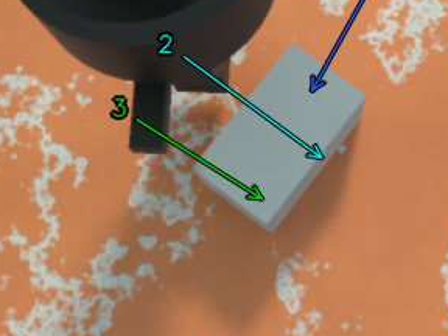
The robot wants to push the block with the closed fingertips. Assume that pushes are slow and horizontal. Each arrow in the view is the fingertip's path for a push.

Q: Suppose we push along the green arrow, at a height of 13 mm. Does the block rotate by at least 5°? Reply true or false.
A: true
